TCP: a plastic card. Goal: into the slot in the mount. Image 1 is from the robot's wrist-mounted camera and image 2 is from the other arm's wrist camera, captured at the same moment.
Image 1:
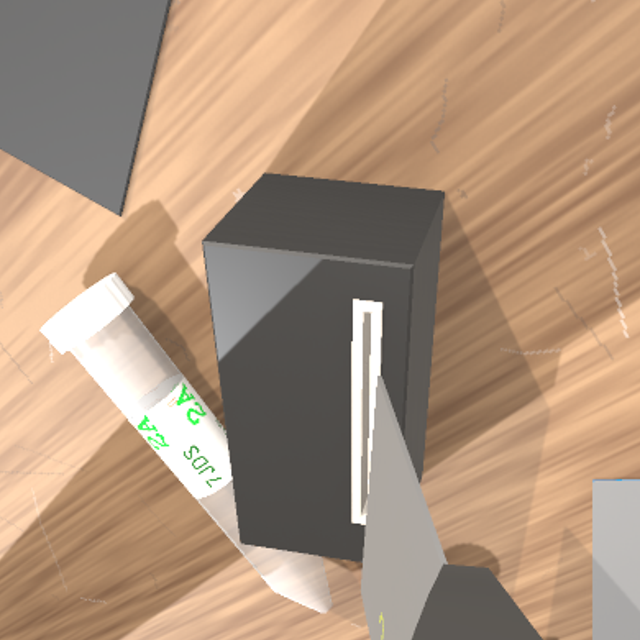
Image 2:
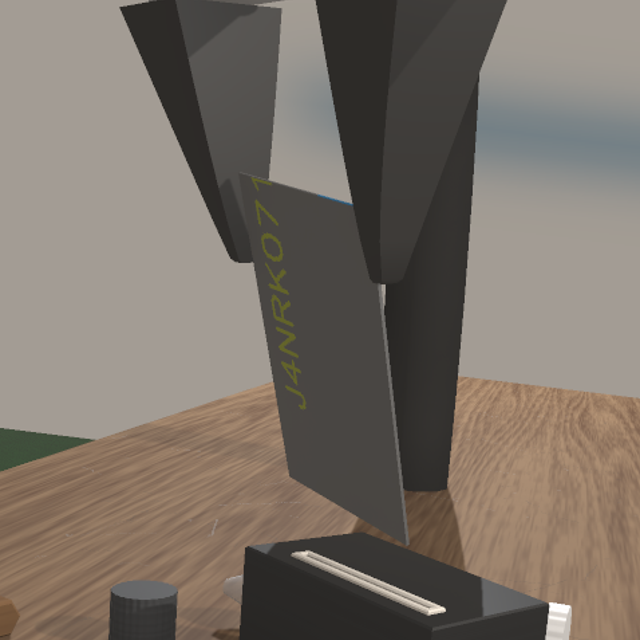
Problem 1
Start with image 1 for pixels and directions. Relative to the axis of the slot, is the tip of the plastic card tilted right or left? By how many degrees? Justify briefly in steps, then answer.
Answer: Tip at [369, 492]
30 mm back along its center line: [390, 574]
If it were straight, that would be at [338, 585]
The difference has a component of 45.2 px right
At about 5.19 px/mm, that's 45.2 / 5.19 = 8.7 mm
Its tail end leans asin(8.7 / 30) = 17° that way, so its tip points left
Final answer: Left, 17°
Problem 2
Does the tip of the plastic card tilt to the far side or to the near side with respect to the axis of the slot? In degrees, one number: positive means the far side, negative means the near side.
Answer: 12
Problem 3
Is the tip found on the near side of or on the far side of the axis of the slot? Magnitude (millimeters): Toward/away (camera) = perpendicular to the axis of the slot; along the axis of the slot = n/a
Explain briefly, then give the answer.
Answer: Image 1: tip at [369, 492], slot at [364, 426]
Image 2: tip at [346, 509], slot at [364, 578]
Let g be the gap along the axis, d the offset away from image 1's camera, and s the offset to the right in image 1
s ≈ 6.2 mm
In image 1 it looks 12.7 mm out along the axis: 0.57 g + 0.82 d - 0.02 s = 12.7
In image 2 it looks 18.3 mm out along the axis: 0.96 g + 0.26 d - 0.12 s = 18.3
Solving: g = 19.2 mm, d = 2.3 mm
Final answer: Far side, 2.3 mm
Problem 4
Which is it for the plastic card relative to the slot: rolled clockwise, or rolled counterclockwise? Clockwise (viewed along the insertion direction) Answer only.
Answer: Clockwise
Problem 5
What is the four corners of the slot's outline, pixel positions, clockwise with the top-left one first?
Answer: [362, 316], [370, 317], [366, 517], [360, 516]
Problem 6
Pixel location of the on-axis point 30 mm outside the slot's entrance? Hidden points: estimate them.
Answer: [334, 504]
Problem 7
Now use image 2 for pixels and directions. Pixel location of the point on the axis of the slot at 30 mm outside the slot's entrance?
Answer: [374, 472]
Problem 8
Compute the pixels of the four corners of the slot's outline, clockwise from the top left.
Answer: [303, 554], [308, 553], [432, 605], [427, 606]
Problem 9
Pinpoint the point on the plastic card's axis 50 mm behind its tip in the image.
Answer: [321, 336]
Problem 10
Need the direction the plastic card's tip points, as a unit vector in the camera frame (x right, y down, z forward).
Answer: [0.03, 0.86, 0.50]
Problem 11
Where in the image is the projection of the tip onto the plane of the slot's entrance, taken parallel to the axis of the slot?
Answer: [340, 577]
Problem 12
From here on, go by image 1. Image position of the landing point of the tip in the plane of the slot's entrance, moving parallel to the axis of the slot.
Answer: [386, 444]
